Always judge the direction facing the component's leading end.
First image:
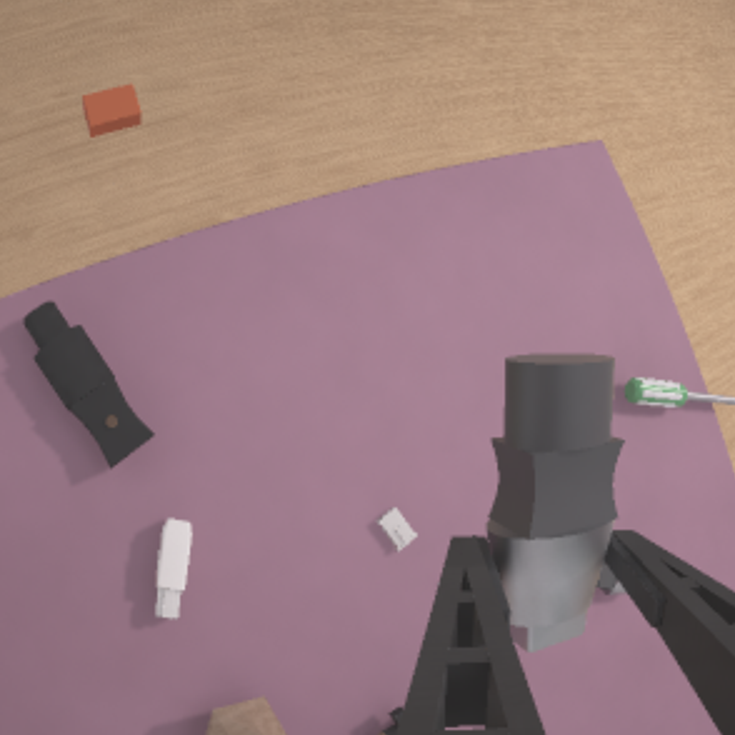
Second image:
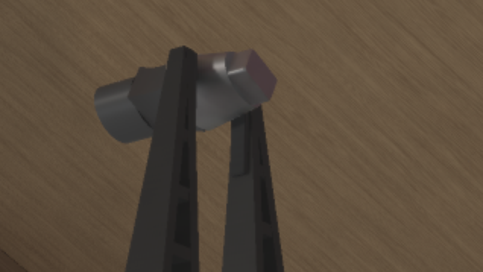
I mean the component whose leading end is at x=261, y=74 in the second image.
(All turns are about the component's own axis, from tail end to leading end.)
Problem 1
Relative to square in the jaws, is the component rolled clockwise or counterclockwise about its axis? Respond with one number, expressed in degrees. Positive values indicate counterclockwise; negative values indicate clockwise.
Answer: -25

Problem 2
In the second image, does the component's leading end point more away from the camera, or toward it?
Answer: toward
